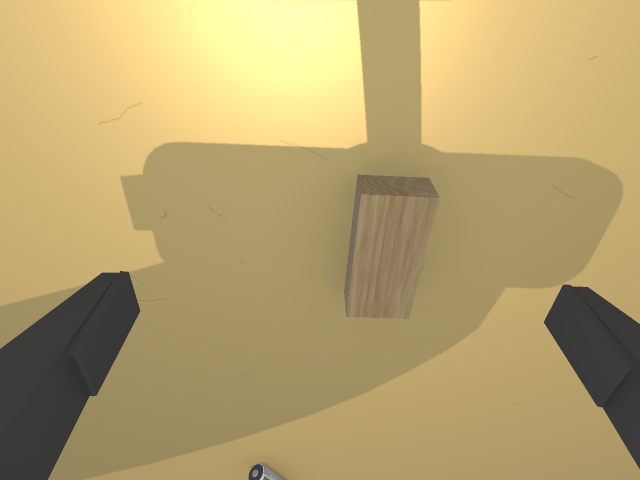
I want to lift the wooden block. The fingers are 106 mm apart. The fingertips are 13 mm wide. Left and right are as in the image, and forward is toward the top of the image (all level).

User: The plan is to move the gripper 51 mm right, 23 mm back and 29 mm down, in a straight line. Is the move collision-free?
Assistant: Yes.

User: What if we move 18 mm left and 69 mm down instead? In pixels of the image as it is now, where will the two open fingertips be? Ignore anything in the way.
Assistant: [156, 173] and [424, 183]

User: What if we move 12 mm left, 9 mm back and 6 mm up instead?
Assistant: [87, 334] and [505, 345]

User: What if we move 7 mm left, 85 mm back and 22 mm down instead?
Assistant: [191, 408] and [442, 414]
